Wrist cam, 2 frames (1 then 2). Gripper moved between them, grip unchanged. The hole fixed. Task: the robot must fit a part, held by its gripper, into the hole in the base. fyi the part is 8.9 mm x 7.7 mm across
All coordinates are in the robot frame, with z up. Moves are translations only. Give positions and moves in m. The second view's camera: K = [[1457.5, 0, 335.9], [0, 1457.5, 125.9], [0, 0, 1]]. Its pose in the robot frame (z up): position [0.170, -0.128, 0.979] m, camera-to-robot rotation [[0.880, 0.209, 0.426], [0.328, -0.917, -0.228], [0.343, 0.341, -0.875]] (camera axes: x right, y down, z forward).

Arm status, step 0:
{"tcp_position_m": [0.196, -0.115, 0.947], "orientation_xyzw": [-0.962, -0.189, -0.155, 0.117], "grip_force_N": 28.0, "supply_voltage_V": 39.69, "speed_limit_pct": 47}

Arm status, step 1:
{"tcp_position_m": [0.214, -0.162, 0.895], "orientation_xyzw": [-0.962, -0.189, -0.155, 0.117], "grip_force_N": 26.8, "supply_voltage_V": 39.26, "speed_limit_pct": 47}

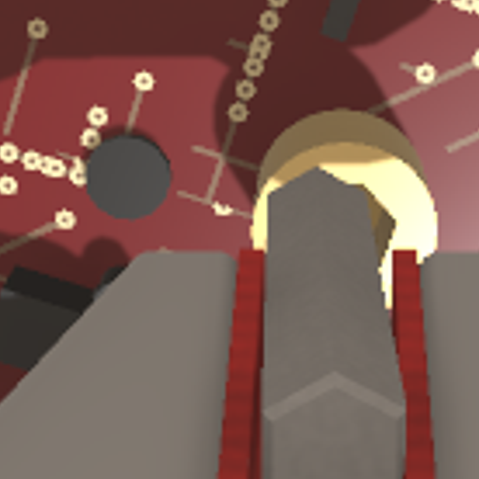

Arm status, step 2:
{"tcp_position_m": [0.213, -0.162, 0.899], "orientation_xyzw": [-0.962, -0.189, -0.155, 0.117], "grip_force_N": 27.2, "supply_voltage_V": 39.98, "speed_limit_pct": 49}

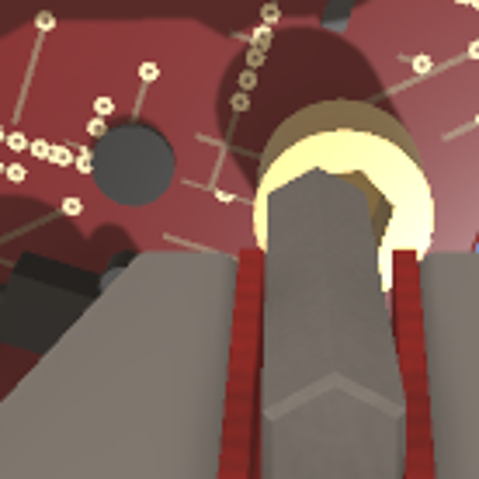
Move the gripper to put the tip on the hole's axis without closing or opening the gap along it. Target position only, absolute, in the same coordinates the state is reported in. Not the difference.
[0.216, -0.165, 0.900]
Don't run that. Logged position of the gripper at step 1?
[0.214, -0.162, 0.895]
